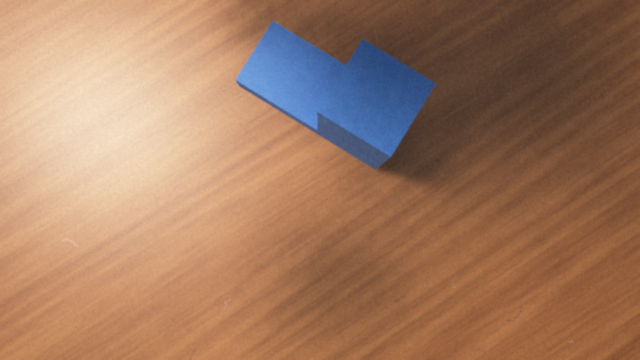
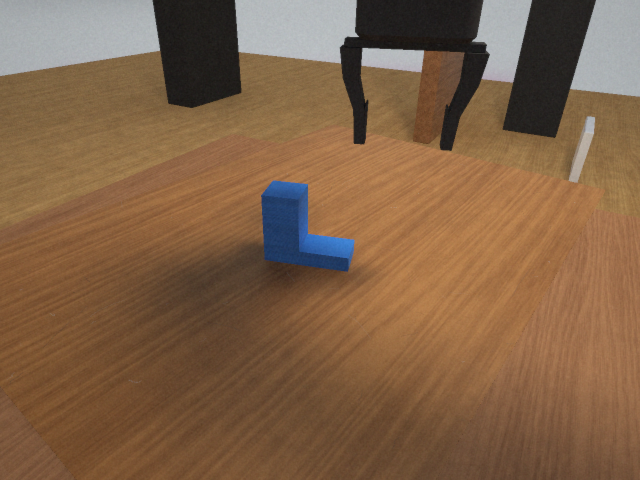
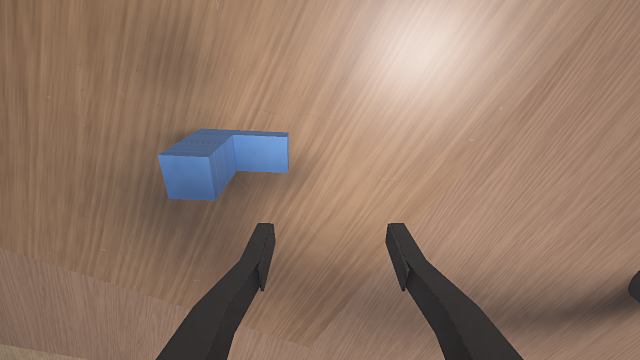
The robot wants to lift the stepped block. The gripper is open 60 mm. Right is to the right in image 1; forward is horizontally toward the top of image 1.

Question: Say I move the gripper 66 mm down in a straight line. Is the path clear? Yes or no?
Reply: Yes
